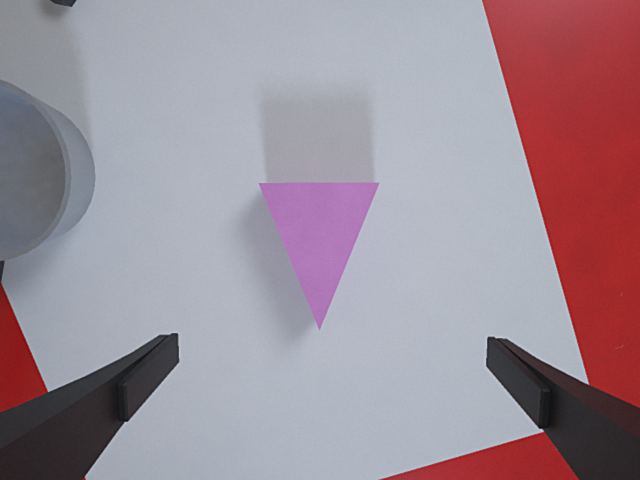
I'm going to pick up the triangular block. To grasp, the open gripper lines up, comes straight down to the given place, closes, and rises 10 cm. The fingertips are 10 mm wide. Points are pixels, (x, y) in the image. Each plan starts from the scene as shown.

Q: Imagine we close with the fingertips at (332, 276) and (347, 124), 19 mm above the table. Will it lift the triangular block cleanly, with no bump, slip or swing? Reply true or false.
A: false

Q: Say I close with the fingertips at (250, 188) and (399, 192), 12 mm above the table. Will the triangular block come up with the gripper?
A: Yes.

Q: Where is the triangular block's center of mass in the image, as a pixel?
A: (319, 230)

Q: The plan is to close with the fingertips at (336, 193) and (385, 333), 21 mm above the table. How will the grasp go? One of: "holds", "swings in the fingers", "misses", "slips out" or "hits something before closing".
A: hits something before closing

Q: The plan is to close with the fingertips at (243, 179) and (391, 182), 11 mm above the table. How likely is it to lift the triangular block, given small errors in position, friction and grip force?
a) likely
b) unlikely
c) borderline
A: c
